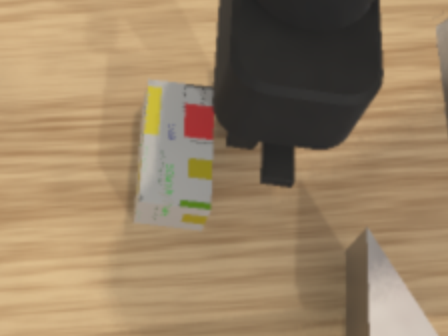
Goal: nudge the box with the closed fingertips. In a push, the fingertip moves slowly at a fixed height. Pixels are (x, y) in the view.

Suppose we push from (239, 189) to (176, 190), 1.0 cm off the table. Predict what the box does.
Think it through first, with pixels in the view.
In the view, it goes mostly left.
The center of mass is at (174, 153).
The push's line passes below the center of mass.
Pushing left, below the center of mass, turns it clockwise.
Answer: It slides, and turns clockwise by about 30° (seen from above).
